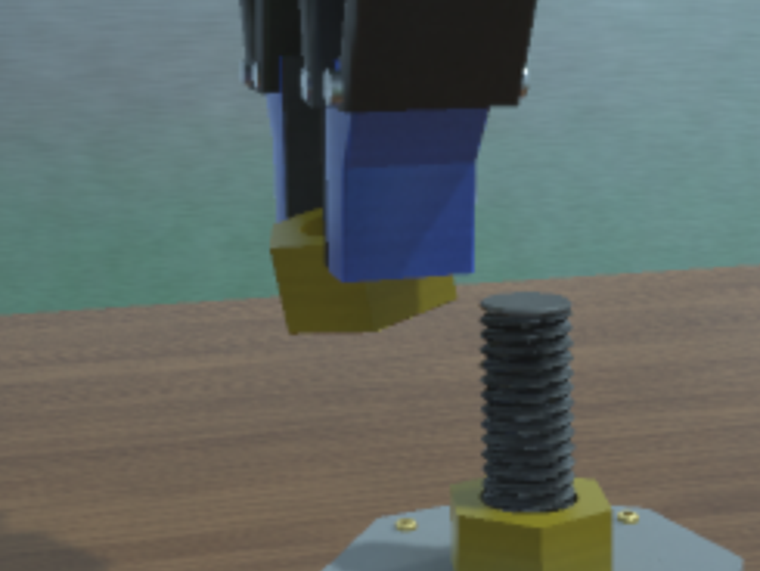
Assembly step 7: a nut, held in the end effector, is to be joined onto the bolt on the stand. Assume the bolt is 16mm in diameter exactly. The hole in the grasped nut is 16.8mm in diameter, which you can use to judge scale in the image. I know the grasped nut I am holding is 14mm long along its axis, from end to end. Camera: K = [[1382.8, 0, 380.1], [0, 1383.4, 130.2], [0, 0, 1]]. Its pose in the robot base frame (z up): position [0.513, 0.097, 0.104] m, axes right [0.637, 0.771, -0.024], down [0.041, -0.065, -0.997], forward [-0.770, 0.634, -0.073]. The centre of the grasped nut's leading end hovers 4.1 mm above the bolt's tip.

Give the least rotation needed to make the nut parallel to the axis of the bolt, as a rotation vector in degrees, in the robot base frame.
[-12, 2, 0]
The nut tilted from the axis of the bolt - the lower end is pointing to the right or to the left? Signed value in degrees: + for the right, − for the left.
+10
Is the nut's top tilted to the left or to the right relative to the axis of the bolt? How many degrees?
Left, 10 degrees
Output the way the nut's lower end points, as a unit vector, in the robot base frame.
[0.03, 0.20, -0.98]
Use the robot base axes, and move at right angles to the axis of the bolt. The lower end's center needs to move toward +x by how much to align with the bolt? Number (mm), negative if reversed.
+1
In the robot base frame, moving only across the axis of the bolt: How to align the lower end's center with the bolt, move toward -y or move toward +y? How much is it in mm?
+y, 32 mm
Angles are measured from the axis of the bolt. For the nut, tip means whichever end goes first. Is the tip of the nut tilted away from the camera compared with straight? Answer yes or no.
yes
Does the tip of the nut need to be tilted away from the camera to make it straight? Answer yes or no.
no
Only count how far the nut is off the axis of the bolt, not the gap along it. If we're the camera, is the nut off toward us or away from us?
toward us
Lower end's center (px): [371, 303]
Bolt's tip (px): [525, 300]
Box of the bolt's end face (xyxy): [482, 292, 569, 309]
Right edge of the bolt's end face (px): [568, 299]
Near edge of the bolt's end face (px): [528, 309]
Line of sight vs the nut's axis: 73 degrees
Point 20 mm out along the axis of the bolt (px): [523, 181]
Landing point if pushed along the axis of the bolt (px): [372, 329]
